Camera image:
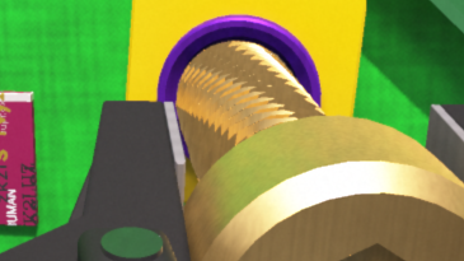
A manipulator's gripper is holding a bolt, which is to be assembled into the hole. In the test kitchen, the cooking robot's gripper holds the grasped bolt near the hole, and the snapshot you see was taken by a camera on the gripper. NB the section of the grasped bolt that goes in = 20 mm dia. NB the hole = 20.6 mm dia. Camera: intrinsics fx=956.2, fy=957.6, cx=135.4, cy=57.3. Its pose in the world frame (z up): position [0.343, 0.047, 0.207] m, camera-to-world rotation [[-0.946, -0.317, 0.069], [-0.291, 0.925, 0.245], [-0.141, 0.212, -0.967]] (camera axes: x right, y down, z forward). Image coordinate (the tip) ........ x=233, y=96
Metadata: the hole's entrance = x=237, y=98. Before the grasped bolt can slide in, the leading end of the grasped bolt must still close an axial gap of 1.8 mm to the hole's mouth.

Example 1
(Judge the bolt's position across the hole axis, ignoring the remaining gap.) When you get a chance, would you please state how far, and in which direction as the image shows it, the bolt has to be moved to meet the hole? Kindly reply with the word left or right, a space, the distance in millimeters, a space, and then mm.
right 0.6 mm
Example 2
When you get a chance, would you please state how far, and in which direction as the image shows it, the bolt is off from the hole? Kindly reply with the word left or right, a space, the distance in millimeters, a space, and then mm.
left 0.6 mm
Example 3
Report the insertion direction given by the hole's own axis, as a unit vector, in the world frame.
[0.00, 0.00, -1.00]
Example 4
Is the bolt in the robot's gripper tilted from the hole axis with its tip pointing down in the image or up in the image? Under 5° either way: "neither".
neither
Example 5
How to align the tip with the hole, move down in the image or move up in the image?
Down
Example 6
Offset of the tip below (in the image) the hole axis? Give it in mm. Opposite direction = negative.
-0.8
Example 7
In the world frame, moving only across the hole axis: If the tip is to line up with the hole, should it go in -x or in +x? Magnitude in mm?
-x, 0.8 mm
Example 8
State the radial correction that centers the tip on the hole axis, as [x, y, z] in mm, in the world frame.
[-0.8, 0.6, 0.0]
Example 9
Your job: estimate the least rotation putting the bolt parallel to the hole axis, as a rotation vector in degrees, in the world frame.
[-2, 10, 0]
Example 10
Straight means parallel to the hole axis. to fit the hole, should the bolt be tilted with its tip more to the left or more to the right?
right
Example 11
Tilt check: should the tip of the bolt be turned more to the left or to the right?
right
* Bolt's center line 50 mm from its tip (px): x=295, y=212
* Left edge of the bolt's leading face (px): x=179, y=97
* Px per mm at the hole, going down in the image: 5.8
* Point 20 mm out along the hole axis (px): x=232, y=133
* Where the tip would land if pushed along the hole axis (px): x=234, y=94
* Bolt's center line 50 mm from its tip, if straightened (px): x=215, y=206
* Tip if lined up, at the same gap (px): x=237, y=101
